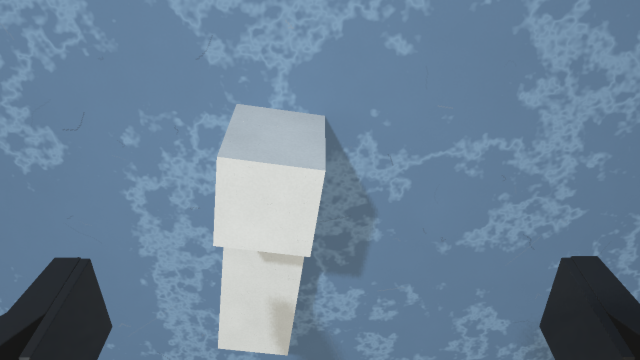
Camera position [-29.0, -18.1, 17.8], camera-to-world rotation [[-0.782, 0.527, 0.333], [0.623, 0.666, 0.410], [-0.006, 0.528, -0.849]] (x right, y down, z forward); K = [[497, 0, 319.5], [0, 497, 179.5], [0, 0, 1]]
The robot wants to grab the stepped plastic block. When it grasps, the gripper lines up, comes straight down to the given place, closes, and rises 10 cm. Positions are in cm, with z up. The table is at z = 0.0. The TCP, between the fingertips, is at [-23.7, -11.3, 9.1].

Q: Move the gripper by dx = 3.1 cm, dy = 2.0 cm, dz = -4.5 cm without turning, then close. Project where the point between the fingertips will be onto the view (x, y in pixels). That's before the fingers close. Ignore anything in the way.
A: [290, 271]

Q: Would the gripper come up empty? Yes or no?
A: Yes
